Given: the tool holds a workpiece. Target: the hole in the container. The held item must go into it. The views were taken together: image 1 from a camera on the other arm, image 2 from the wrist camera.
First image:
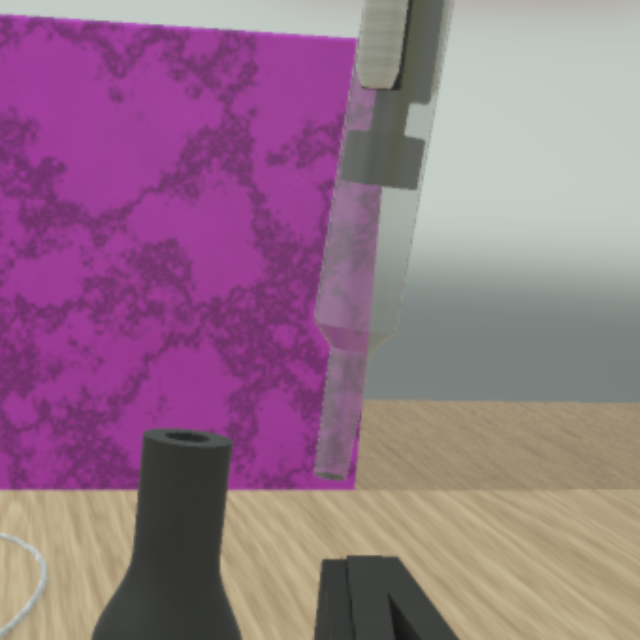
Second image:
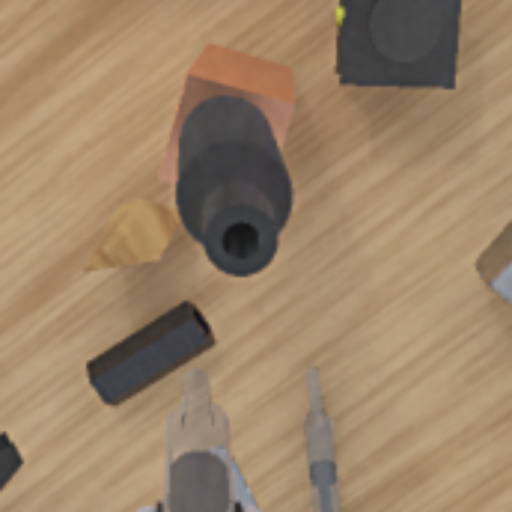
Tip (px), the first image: x=329, y=476
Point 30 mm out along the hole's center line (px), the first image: x=207, y=235
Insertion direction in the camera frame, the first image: [-0.10, 0.96, 0.27]
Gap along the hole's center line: 0.2 mm
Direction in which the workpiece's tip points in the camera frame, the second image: [-0.02, -0.28, 0.96]
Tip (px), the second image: x=197, y=378
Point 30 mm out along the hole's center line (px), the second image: x=248, y=290
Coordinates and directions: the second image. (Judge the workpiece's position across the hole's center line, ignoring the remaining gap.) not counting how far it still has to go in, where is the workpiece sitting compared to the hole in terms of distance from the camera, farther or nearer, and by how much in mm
farther, 26.3 mm
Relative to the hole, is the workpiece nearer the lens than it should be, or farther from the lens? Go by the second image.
Farther
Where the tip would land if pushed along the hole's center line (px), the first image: x=329, y=477
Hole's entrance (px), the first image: x=187, y=437
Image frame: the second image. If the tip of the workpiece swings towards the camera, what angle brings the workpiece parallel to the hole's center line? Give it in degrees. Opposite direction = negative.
-2
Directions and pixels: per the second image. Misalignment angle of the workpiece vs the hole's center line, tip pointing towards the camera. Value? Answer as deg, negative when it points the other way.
2
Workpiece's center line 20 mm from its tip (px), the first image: x=354, y=330
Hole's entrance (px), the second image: x=241, y=240
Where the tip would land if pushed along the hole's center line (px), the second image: x=197, y=378
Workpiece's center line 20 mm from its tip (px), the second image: x=197, y=425
